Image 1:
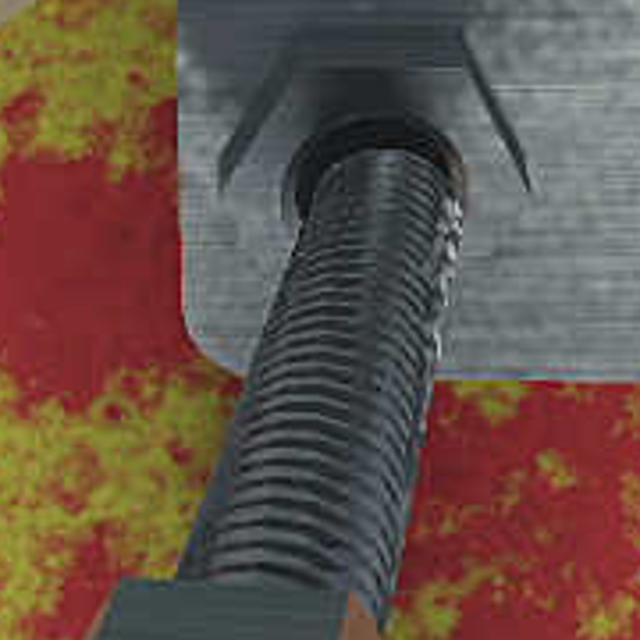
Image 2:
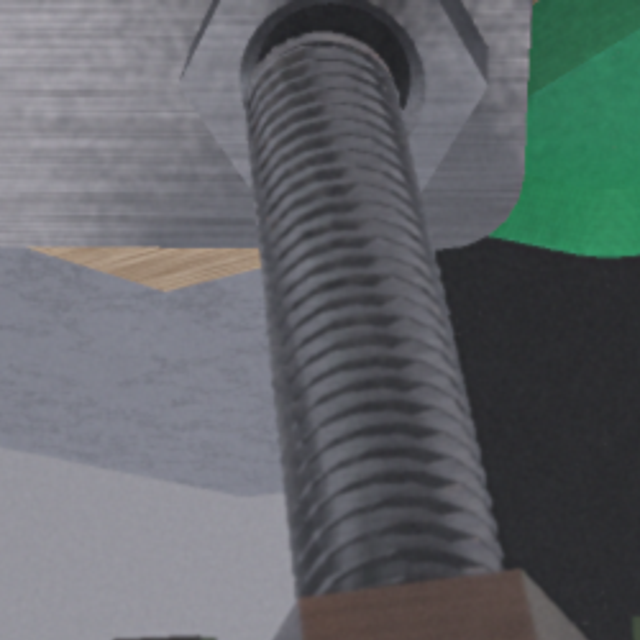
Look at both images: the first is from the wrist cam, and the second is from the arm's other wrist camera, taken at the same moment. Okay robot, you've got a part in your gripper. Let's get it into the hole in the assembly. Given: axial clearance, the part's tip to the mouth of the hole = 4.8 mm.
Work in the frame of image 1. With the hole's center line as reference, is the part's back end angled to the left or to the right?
left
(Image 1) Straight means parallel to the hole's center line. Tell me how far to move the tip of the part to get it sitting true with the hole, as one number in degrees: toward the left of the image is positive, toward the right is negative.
8°
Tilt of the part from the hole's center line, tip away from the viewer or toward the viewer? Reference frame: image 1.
away
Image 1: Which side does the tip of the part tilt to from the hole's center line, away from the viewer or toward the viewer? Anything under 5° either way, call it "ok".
away
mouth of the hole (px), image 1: (374, 199)
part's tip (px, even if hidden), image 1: (384, 220)
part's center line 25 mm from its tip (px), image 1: (360, 309)
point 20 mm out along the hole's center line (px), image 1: (379, 281)
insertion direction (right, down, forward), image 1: [0.05, -0.69, 0.73]
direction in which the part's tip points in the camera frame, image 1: [0.20, -0.61, 0.77]
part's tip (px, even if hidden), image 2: (320, 100)
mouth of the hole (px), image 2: (332, 86)
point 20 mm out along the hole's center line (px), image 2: (321, 157)
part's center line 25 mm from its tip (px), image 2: (338, 209)
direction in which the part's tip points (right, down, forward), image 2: [-0.11, -0.72, 0.68]
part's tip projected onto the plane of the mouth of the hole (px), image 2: (323, 83)
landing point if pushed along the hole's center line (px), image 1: (383, 201)
